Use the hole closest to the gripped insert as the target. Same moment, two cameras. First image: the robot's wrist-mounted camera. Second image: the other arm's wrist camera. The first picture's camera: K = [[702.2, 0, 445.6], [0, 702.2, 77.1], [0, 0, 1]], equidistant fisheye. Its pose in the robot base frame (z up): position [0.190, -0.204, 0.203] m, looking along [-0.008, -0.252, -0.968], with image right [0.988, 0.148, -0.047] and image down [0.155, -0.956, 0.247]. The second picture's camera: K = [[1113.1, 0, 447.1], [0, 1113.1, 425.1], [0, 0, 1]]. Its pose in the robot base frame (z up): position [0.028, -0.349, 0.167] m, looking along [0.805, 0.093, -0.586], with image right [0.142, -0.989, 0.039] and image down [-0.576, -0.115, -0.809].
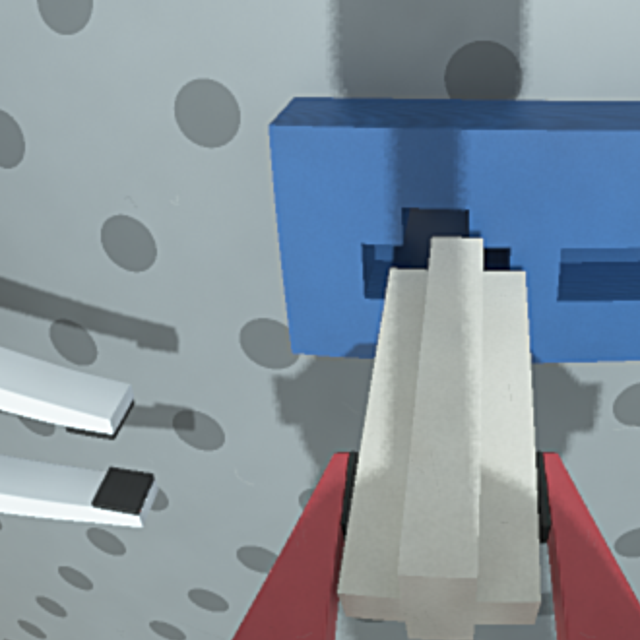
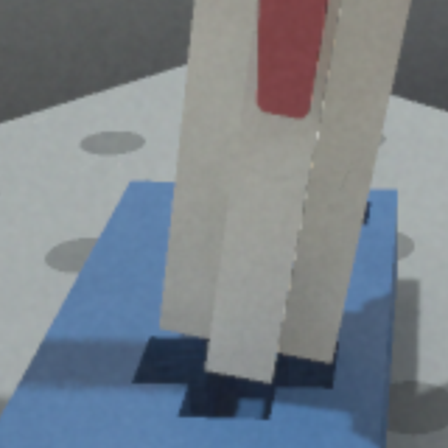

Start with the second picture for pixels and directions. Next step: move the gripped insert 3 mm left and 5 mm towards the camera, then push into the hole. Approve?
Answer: No. Tilt the gripped insert's tail end 11° left and 2° away from the camera, pivoting on its tip. Then make that move, and slide it straight in.
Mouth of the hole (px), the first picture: [435, 274]
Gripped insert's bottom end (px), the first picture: [457, 288]
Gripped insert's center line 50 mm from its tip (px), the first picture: [447, 465]
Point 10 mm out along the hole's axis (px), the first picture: [433, 296]
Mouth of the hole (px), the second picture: [238, 361]
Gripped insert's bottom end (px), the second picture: [250, 329]
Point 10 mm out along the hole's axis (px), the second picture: [234, 314]
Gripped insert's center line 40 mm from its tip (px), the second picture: [283, 127]
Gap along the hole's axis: 4 mm
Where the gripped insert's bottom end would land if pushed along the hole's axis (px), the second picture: [251, 346]
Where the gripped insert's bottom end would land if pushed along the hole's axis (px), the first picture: [458, 280]
